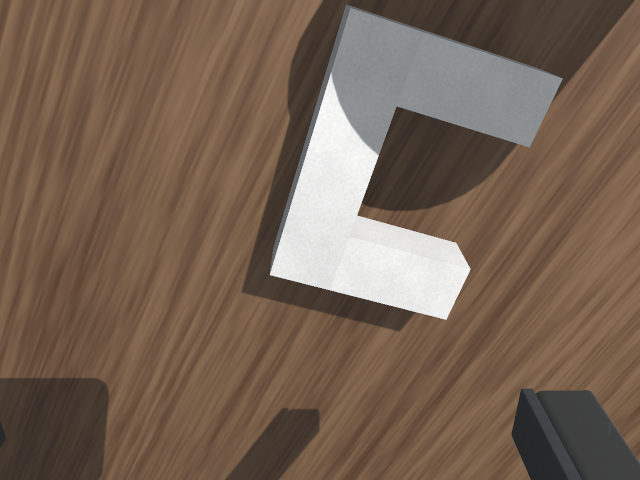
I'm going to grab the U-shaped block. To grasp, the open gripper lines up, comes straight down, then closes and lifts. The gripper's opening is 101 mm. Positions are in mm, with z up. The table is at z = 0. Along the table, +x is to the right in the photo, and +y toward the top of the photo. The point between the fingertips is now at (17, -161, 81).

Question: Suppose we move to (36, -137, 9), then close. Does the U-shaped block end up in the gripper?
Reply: Yes
